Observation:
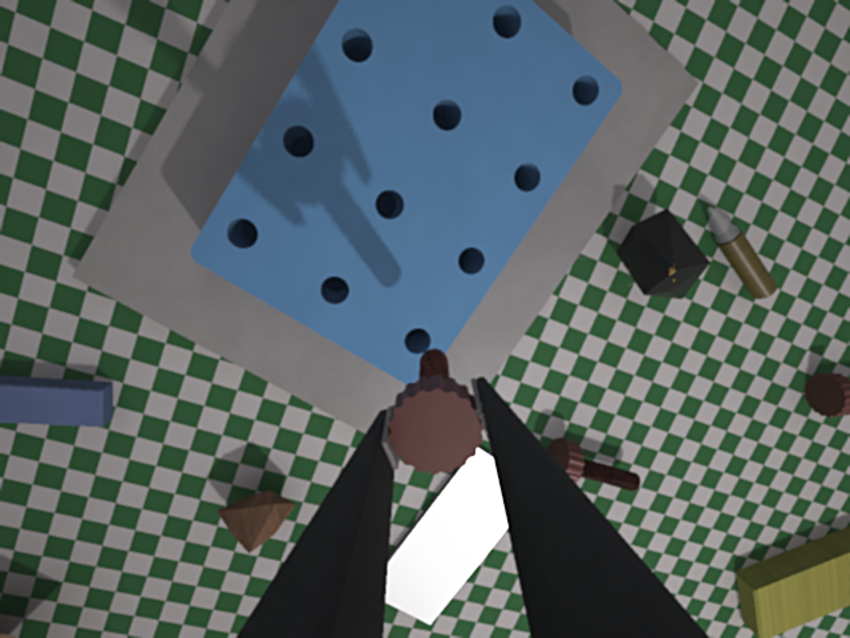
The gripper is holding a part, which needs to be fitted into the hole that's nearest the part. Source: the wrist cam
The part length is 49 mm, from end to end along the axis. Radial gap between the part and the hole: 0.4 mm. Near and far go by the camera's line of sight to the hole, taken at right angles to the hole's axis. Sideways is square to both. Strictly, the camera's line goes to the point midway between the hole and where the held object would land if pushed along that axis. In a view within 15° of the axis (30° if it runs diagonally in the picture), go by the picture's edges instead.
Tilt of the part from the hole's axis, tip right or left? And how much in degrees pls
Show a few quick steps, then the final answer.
Tip at (433, 361)
30 mm back along its center line: (435, 399)
If it were straight, that would be at (452, 393)
The difference has a component of 18.4 px left
At about 3.48 px/mm, that's 18.4 / 3.48 = 5.3 mm
Its back end leans asin(5.3 / 30) = 10° that way, so its tip points right
Answer: Right, 10 degrees

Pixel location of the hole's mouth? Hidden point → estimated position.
(417, 341)

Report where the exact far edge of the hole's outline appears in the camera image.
(423, 352)

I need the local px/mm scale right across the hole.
2.5

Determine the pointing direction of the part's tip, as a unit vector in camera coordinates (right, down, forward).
[0.01, -0.28, 0.96]

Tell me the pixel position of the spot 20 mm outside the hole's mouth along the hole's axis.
(425, 355)

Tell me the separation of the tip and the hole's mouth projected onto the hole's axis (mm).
28.5 mm

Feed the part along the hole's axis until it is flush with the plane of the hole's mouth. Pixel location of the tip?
(421, 339)

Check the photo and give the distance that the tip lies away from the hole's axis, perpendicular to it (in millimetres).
1.6 mm
